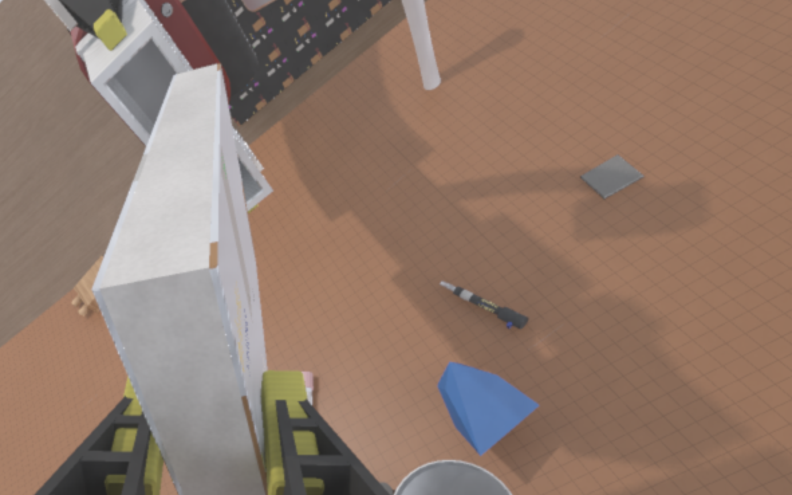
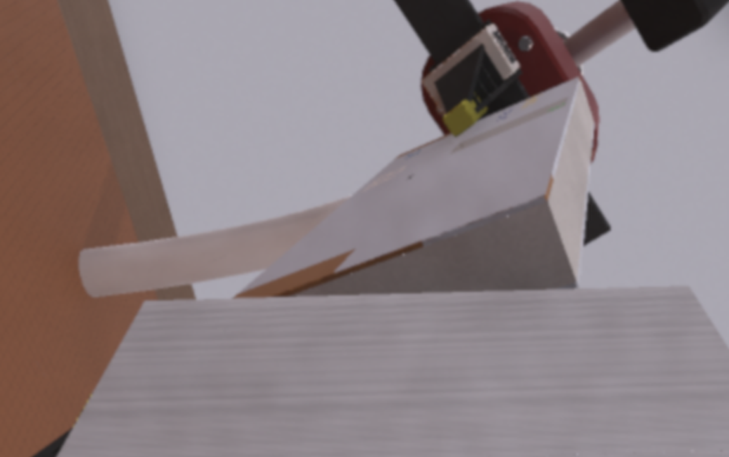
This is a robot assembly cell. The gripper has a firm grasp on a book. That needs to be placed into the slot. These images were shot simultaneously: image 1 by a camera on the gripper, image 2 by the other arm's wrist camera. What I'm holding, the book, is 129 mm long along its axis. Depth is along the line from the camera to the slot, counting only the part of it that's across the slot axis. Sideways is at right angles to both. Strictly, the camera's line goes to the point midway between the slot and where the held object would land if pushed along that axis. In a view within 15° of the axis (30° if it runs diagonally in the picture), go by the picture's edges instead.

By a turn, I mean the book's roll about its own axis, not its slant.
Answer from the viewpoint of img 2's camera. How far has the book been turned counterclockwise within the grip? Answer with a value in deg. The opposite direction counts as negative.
-13
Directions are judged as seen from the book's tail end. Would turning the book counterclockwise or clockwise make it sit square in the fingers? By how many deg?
Clockwise, 13°
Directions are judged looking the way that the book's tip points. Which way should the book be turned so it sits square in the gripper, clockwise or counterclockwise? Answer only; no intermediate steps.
Clockwise
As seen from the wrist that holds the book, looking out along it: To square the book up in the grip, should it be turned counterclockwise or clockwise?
Clockwise
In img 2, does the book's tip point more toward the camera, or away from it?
Toward
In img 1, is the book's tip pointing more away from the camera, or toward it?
Away
